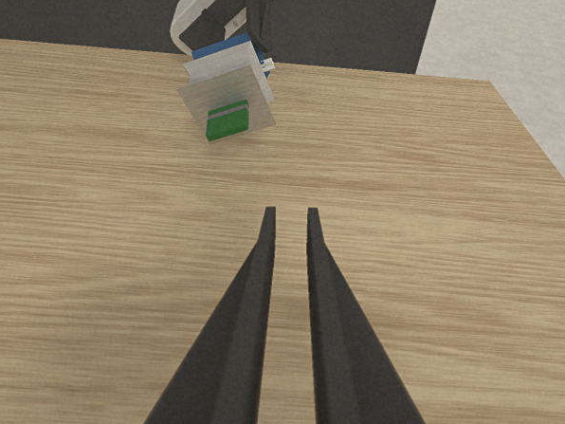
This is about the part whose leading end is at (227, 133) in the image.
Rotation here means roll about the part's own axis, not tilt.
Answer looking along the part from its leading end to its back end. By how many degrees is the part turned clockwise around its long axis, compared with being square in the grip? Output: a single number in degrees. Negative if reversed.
22
